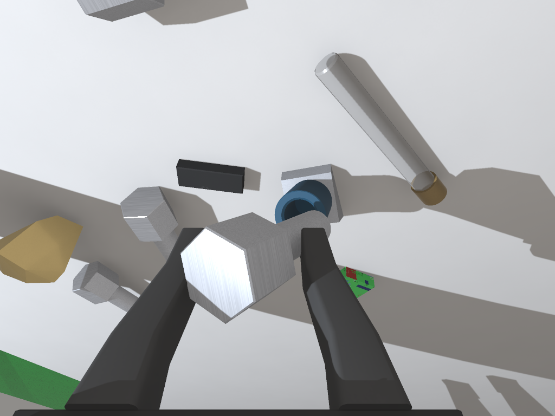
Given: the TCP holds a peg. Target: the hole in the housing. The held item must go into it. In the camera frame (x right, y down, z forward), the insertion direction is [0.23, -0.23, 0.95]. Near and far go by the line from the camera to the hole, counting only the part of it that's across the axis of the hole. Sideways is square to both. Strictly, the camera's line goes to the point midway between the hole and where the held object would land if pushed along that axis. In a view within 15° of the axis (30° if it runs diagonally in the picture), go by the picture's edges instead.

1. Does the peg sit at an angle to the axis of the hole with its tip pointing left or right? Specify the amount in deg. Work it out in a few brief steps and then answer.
Tip at (314, 227)
50 mm back along its center line: (253, 257)
If it were straight, that would be at (295, 267)
The difference has a component of 42.4 px left
At about 2.9 px/mm, that's 42.4 / 2.9 = 14.6 mm
Its back end leans asin(14.6 / 50) = 17° that way, so its tip points right
=> Right, 17 degrees

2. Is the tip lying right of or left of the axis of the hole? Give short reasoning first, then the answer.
Tip at (314, 227), hole at (299, 216)
Gap along the axis ≈ 12.1 mm
Pushed straight in, it lands at (317, 220)
Its miss has a component of 18.0 px right
Scale that way ≈ 2.0 px/mm
Offset = 18.0 / 2.0 = 9.0 mm
=> Right
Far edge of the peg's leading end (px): (307, 241)
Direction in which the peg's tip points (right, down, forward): [0.52, -0.18, 0.83]
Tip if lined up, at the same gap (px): (295, 222)
